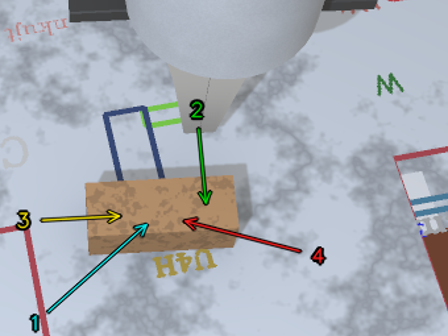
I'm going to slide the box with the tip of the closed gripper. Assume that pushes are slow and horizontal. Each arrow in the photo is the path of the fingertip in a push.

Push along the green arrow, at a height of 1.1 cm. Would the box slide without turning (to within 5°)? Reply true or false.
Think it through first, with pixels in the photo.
The push goes from [198, 128] to [205, 202].
In the photo, it goes mostly down.
The center of mass is at [160, 215].
The push's line passes right of the center of mass.
Pushing down, right of the center of mass, turns it clockwise.
Answer: false
